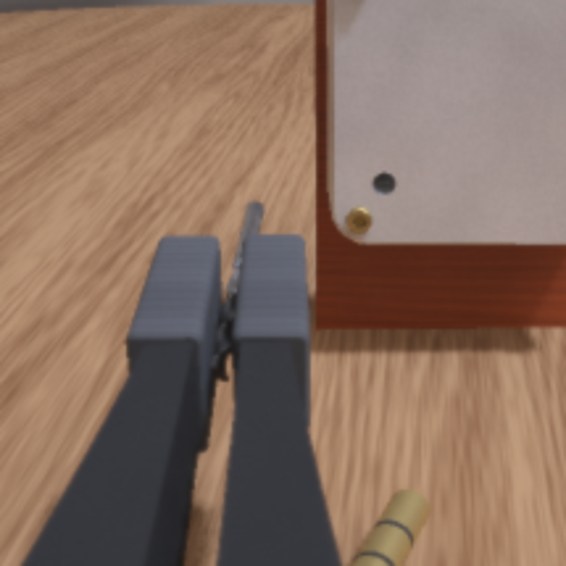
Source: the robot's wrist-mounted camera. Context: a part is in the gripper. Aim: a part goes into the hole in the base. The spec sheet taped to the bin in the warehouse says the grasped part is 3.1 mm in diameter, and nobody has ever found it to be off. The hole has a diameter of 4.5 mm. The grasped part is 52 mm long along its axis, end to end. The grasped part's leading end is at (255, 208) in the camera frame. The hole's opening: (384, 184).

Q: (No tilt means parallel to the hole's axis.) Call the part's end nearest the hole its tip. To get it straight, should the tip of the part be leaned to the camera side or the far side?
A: Lean it 2° to the far side.
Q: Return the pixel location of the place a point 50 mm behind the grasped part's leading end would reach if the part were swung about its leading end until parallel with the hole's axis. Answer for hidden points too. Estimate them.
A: (243, 347)
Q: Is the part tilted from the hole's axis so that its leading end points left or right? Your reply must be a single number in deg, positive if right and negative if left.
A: 3
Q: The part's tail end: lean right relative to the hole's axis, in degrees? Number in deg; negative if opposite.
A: -3
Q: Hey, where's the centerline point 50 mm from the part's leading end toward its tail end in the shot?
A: (220, 364)
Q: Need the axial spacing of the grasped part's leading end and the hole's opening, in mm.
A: 23.6 mm
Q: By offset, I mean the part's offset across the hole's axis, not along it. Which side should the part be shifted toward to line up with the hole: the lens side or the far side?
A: the far side
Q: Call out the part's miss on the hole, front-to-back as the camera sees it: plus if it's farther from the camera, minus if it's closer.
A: -6.1 mm
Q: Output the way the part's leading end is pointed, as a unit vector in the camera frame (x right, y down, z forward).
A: [0.09, -0.48, 0.87]
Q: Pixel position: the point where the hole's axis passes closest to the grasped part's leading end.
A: (398, 226)
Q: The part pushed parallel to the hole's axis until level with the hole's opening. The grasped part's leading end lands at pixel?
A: (259, 168)
